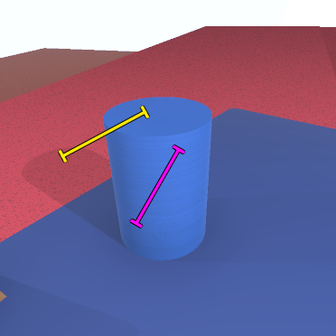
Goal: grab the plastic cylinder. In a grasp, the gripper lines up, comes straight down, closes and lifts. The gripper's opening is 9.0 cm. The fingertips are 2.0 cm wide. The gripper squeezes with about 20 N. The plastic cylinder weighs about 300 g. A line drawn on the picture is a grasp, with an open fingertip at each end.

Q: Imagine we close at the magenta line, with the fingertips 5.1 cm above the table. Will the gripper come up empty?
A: No.
